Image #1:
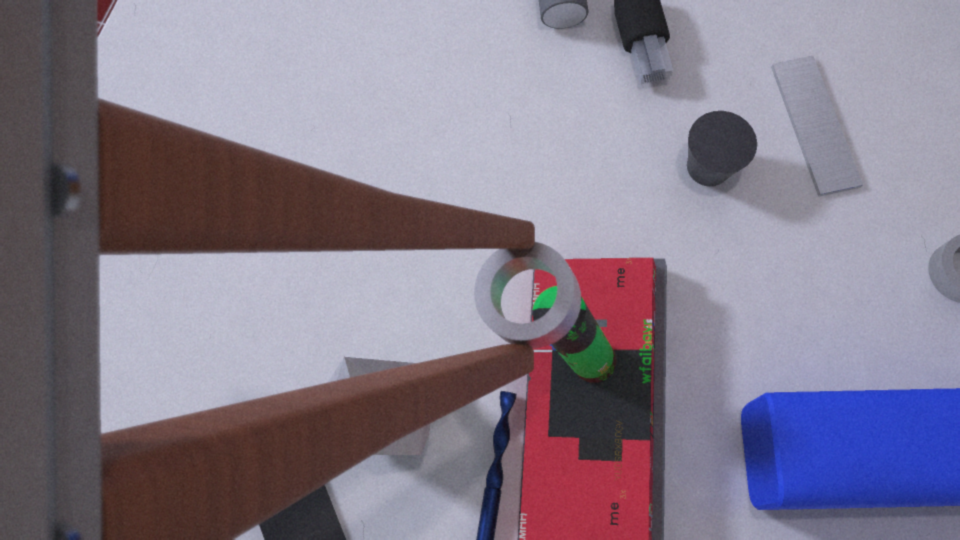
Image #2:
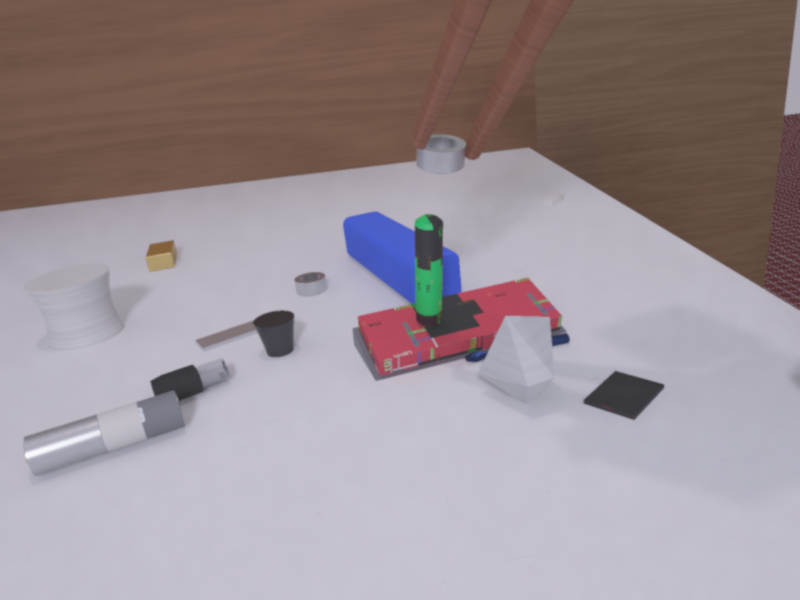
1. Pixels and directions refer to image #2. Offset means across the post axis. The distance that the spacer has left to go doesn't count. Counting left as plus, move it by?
5.3 mm

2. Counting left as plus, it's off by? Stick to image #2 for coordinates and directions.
-5.3 mm

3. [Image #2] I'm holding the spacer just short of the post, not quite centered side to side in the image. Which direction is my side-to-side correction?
Leftward.

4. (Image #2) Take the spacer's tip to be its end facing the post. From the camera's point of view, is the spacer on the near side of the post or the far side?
The far side.

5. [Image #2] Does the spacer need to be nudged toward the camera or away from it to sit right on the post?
Toward it

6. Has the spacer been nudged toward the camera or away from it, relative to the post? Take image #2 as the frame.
Away from it
